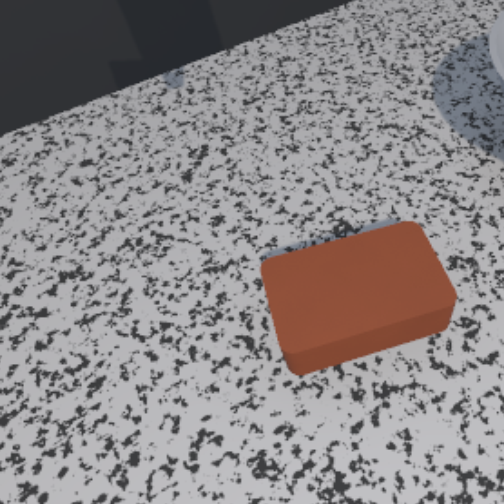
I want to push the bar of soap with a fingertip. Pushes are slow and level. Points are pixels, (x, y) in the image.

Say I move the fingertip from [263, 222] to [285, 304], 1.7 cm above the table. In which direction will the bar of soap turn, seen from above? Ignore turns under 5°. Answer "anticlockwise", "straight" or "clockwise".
anticlockwise
